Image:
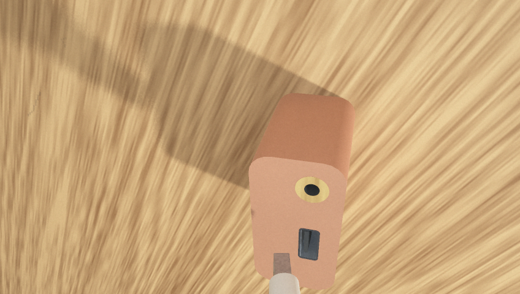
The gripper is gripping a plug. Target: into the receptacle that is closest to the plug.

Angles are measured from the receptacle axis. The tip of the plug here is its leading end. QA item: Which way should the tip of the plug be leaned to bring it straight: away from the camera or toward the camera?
The tip should be leaned 17° toward the camera.
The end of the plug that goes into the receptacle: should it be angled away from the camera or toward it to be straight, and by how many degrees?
Toward the camera, 17°
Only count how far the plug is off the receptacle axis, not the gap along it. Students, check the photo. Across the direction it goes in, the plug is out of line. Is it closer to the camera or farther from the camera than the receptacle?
Farther
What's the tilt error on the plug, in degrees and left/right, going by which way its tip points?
13° left
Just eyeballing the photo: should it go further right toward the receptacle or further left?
It should go further right.
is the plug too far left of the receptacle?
yes
